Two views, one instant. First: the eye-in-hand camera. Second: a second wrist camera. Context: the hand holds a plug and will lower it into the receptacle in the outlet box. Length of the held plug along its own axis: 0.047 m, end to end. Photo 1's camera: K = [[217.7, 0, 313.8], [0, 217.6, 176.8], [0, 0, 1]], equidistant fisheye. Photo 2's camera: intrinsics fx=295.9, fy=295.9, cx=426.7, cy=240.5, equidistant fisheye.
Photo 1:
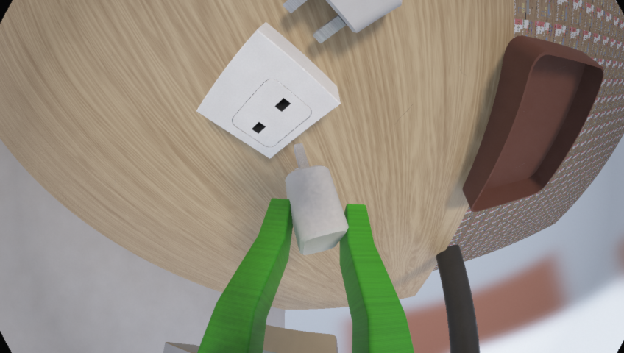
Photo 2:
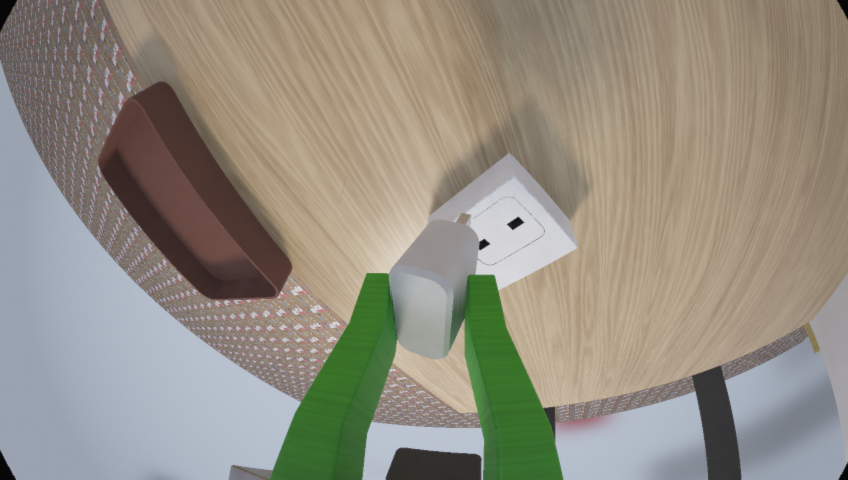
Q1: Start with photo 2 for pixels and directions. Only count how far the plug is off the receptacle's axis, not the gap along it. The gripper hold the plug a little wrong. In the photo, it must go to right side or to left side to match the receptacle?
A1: Right side

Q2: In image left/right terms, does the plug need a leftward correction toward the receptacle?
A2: No

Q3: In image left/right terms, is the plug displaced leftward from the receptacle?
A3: Yes

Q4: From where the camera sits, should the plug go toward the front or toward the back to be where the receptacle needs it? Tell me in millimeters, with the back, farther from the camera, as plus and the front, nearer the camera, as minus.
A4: +14.5 mm

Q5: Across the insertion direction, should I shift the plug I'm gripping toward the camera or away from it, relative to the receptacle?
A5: I should shift it away from the camera.

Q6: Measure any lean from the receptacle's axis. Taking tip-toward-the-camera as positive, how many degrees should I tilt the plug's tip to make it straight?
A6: 12 degrees

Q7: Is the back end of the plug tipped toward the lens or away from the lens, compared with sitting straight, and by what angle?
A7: Toward the lens, 12°

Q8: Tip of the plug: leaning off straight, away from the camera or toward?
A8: Away

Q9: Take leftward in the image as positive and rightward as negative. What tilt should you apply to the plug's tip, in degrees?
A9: 14°

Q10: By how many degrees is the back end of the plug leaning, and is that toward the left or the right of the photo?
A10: 14°, toward the left.

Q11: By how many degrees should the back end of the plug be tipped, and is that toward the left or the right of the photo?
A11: 14°, toward the right.

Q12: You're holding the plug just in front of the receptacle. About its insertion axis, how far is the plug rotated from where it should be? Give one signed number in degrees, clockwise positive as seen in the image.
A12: -44°

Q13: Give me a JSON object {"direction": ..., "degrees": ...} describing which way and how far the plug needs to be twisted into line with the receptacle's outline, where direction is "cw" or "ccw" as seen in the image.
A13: {"direction": "cw", "degrees": 44}

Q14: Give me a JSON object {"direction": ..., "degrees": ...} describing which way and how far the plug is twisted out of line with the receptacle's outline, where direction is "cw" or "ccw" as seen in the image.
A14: {"direction": "ccw", "degrees": 44}
